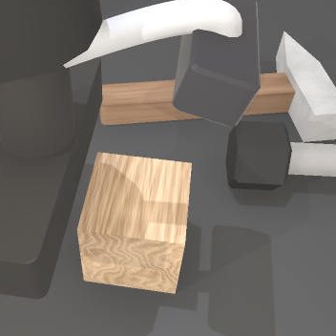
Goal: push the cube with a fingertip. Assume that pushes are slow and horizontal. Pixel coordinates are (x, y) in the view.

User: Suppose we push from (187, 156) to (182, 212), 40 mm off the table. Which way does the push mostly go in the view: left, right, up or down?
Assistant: down

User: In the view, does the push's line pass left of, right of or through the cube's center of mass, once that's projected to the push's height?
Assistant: Right of it

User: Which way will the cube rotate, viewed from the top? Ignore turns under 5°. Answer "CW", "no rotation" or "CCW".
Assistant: CW
